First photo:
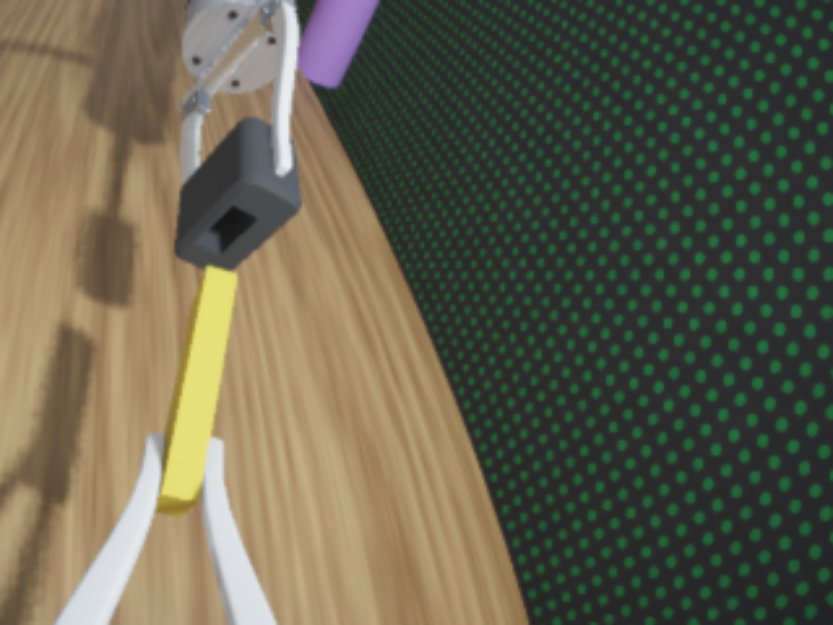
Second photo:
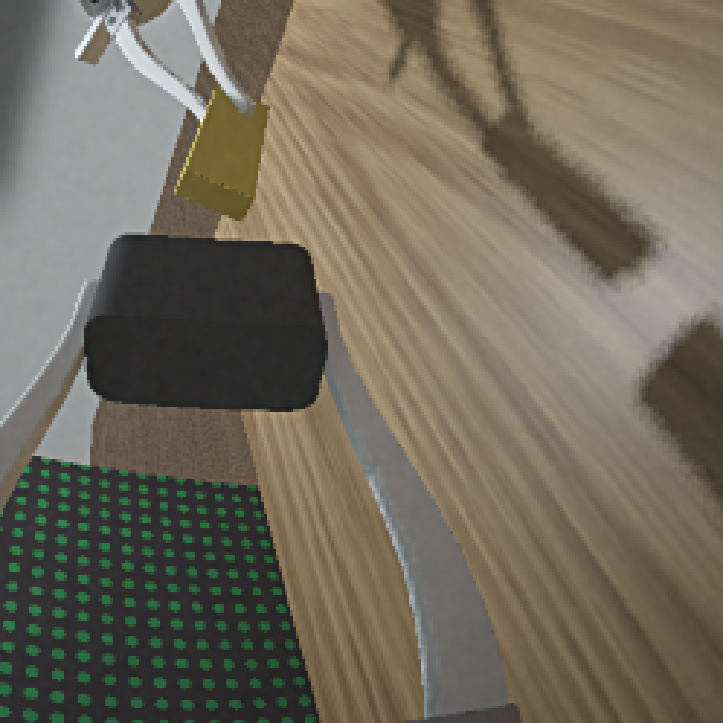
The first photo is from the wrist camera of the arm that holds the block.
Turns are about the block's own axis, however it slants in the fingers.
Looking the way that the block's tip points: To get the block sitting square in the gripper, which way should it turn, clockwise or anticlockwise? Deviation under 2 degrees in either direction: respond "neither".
anticlockwise
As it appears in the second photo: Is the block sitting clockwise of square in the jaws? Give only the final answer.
no
